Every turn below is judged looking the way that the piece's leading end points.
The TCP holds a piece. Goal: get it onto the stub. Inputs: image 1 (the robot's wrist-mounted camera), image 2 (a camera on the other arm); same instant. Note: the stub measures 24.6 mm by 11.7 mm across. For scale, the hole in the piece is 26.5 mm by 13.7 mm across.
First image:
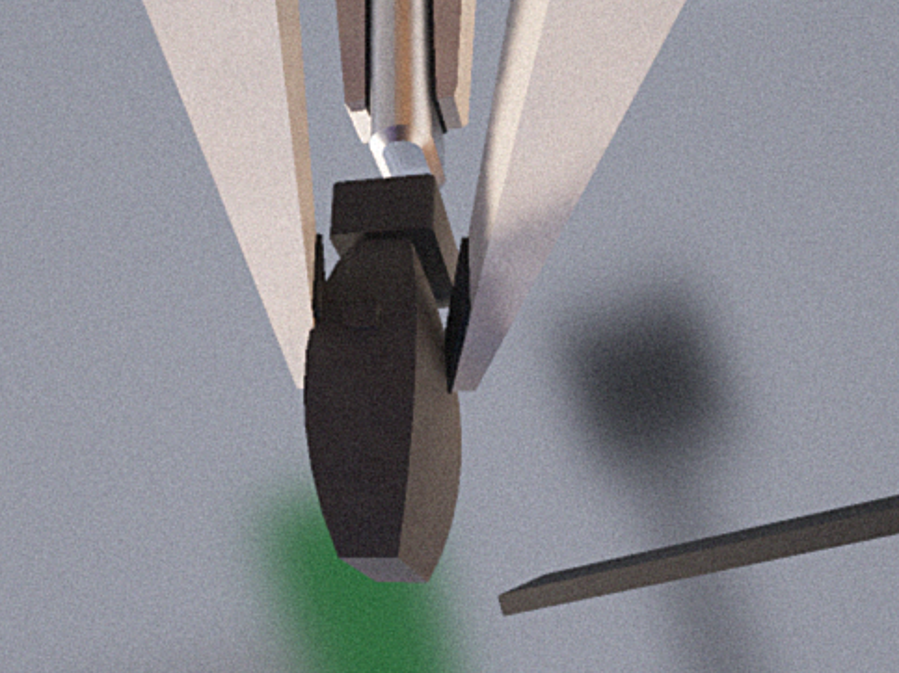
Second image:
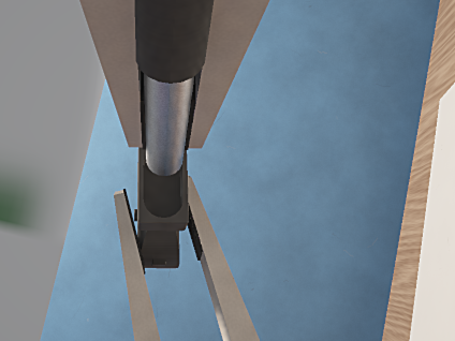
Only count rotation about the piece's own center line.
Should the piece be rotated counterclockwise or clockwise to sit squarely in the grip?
clockwise
